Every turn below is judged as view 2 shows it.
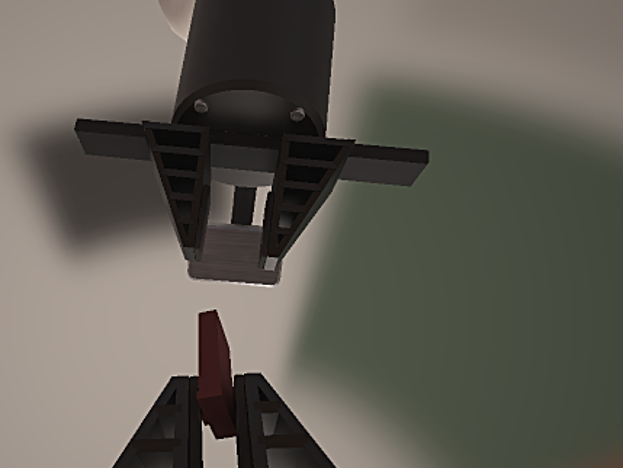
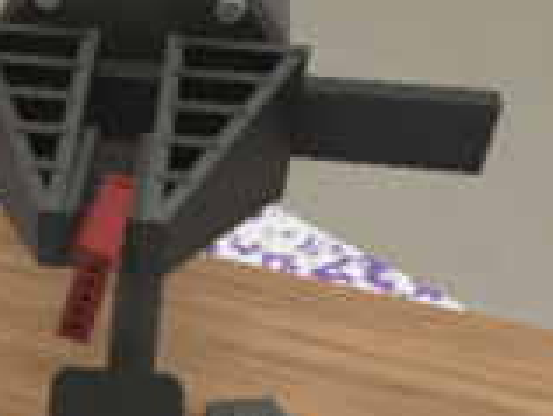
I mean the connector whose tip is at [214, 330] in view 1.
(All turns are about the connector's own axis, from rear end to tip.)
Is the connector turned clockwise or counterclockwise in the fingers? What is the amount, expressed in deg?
Clockwise, 12 degrees
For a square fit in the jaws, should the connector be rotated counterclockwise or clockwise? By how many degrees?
Counterclockwise, 12 degrees
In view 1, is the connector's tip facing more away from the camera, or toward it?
Away
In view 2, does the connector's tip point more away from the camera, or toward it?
Toward
